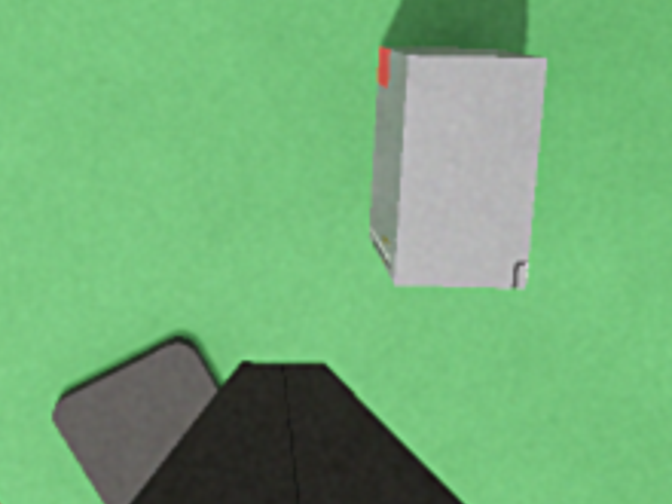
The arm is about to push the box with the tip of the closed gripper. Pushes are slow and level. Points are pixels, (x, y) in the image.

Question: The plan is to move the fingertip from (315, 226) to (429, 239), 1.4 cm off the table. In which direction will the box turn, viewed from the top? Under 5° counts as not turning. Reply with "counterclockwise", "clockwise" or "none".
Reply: counterclockwise
